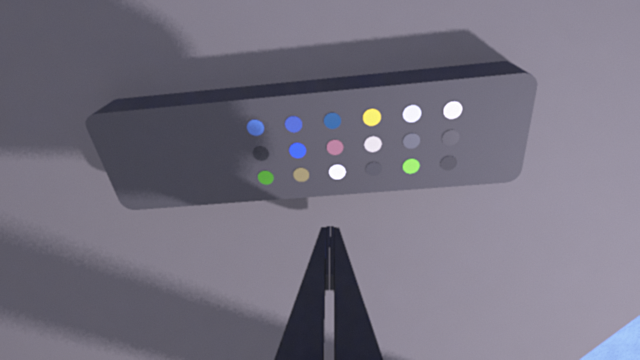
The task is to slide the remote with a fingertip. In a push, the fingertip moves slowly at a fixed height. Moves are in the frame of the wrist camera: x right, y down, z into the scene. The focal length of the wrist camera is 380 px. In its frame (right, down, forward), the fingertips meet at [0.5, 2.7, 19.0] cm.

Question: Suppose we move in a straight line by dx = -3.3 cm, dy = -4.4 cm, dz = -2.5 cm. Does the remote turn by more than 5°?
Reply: Yes

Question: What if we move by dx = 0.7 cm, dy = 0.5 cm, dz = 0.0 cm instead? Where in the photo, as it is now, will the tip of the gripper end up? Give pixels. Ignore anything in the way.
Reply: [343, 242]

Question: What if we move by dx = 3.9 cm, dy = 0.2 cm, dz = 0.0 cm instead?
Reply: [408, 236]

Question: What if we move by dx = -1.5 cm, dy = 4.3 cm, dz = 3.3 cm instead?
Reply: [302, 299]

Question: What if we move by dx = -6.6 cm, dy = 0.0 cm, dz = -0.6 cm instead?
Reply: [194, 234]
